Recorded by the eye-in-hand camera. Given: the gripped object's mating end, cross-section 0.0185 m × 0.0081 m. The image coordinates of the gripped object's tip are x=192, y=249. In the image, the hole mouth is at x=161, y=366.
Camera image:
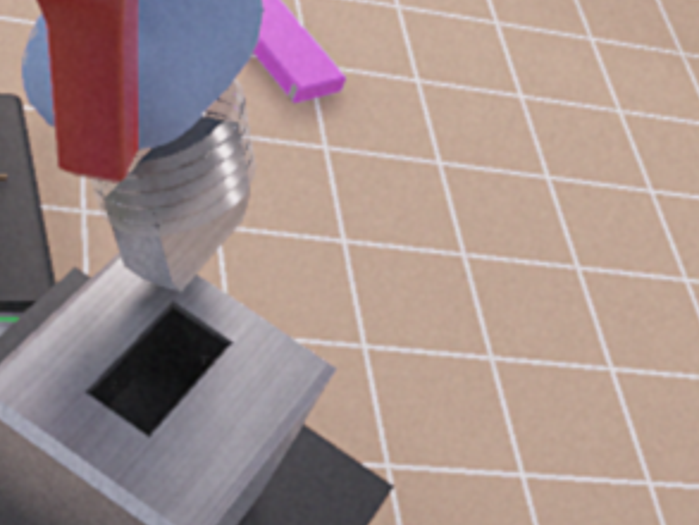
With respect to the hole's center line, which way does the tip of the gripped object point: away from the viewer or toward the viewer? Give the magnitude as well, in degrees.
0 degrees
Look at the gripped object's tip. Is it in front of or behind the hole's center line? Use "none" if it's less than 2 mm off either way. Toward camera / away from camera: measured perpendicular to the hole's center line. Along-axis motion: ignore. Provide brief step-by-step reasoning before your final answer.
Tip at x=192, y=249, hole at x=161, y=366
Gap along the axis ≈ 3.1 mm
Pushed straight in, it lands at x=187, y=265
Its miss has a component of 103.3 px away from the viewer
Scale that way ≈ 5.66 px/mm
Offset = 103.3 / 5.66 = 18.3 mm
Final answer: Behind
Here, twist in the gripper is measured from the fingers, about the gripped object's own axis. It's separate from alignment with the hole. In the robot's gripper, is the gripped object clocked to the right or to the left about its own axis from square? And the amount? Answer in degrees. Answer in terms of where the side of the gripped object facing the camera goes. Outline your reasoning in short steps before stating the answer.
Across its tip, its midline runs from x=173, y=244 to x=212, y=255
Square in the fingers, that would run from x=170, y=249 to x=216, y=250
So it's rolled about 20° to the left
Final answer: Left, 20 degrees
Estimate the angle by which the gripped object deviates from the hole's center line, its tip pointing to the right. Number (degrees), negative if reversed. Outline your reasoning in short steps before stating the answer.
Tip at x=192, y=249
30 mm back along its center line: x=142, y=41
If it were straight, that would be at x=260, y=60
The difference has a component of 118.8 px to the left
At about 9.0 px/mm, that's 118.8 / 9.0 = 13.2 mm
Its top leans asin(13.2 / 30) = 26° that way, so its tip points to the right
Final answer: +26
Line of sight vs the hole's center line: 39 degrees
